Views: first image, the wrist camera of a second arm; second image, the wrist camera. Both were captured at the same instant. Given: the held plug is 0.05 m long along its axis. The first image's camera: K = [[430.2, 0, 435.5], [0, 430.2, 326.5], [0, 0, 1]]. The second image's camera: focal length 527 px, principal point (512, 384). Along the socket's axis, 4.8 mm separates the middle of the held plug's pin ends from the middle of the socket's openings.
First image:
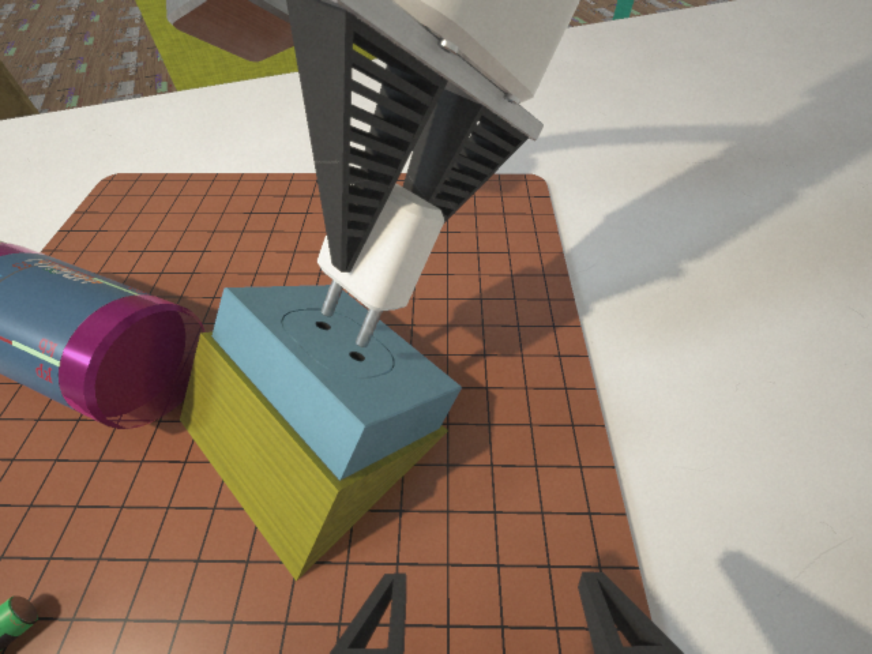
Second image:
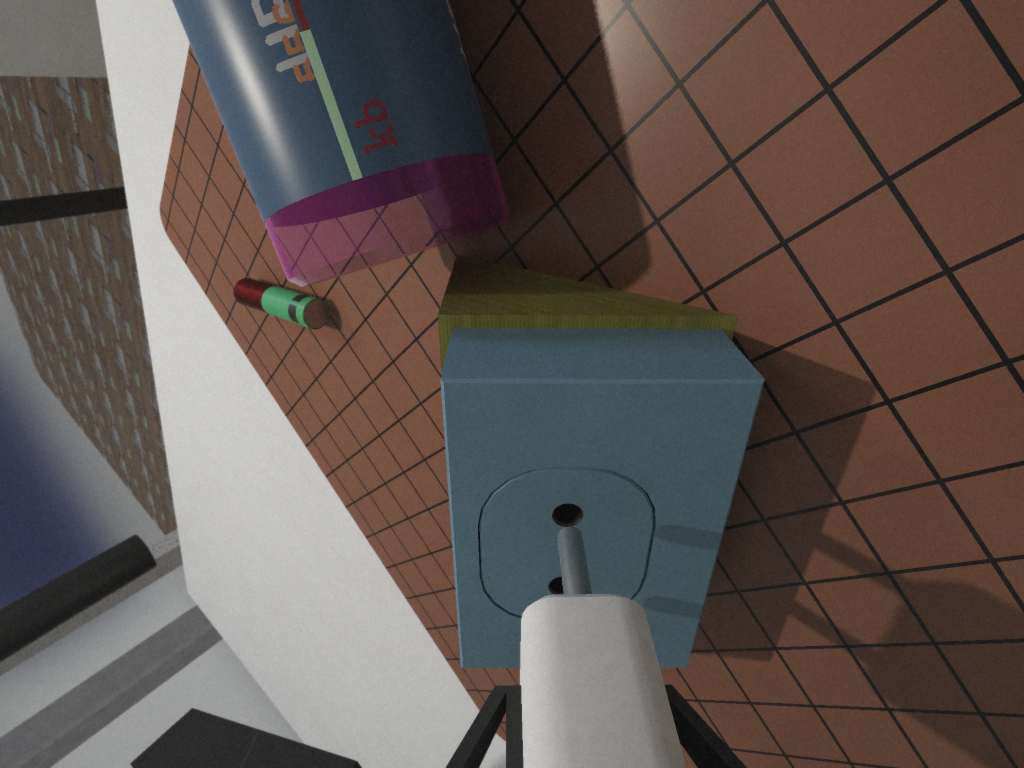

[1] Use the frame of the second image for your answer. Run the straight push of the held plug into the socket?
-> Yes. It's lined up and straight, so push it straight in.

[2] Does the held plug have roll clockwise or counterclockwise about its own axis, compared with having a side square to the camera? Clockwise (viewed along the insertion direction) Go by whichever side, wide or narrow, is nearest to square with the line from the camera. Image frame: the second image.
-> clockwise
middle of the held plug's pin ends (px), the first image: (343, 329)
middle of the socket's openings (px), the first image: (339, 340)
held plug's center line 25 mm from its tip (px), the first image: (369, 264)
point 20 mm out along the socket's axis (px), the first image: (359, 291)
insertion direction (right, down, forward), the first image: [-0.41, 0.83, 0.38]
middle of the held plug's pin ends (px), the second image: (566, 571)
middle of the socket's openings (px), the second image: (564, 552)
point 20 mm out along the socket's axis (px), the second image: (576, 648)
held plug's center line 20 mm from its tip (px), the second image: (579, 677)
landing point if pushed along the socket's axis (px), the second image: (564, 551)
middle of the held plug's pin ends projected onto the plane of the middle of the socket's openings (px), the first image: (339, 340)

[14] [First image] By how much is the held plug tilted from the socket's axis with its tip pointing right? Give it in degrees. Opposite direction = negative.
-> 0
